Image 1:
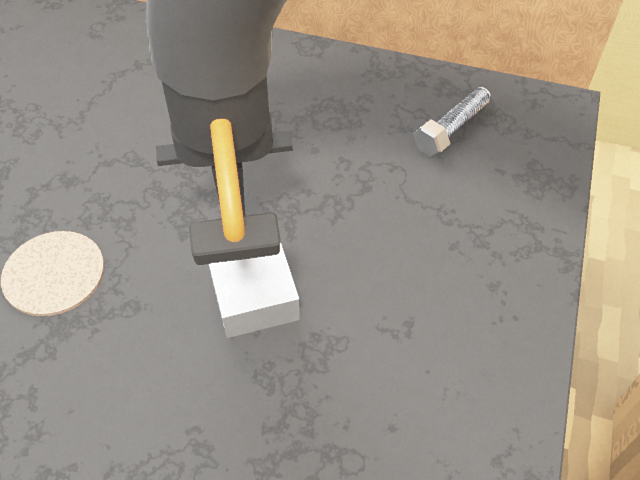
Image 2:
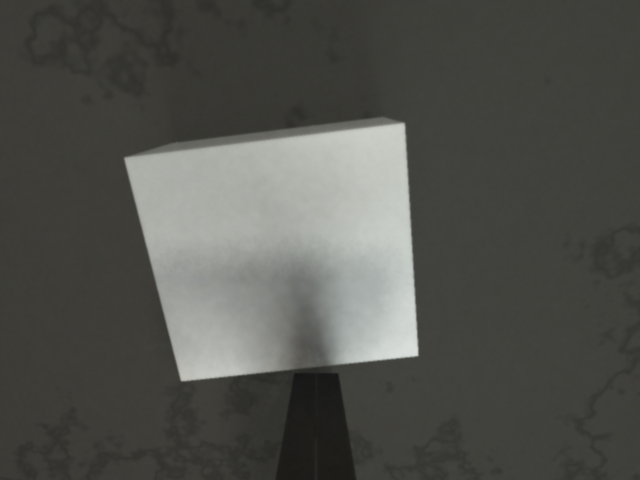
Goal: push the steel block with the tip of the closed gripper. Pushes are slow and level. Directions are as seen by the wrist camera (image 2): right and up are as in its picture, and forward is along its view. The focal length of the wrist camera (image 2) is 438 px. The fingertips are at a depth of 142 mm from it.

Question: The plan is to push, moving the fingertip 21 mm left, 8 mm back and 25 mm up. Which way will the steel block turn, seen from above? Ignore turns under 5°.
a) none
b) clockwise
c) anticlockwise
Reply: b

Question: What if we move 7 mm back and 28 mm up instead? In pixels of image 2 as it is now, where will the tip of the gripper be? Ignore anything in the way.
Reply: (316, 297)

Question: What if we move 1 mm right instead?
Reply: (317, 381)

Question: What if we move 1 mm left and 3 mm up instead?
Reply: (314, 370)

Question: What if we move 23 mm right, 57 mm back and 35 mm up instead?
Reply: (433, 292)
